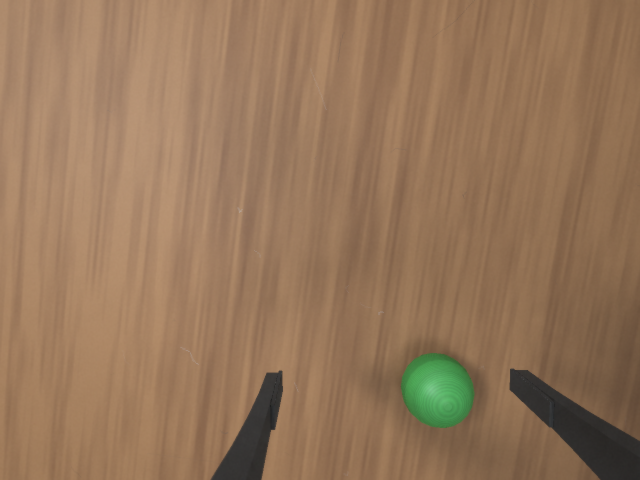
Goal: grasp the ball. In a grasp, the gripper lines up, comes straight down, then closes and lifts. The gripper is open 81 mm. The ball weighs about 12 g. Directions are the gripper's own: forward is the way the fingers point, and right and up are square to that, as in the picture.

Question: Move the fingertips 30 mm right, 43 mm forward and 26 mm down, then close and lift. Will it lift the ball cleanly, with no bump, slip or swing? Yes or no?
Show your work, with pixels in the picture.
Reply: Open fingertips: [356, 392] and [526, 391]
Their height above the table: 19 mm
Way in: clear.
The fingers overlap it by 14 mm from their tips.
Width at the pads: 32 mm
Once gripped, the pads press on it about 10° from head-on.
Weight: about 12 g
Center of mass: [436, 389], 0 mm horizontally from the middle of where it's gripped
The pads can hold that.
Answer: Yes

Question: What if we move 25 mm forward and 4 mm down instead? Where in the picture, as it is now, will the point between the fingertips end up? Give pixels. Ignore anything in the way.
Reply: [384, 363]

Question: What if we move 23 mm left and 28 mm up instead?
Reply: [330, 303]

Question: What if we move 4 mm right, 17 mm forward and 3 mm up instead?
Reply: [399, 353]

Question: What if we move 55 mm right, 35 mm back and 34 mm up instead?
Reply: [633, 310]
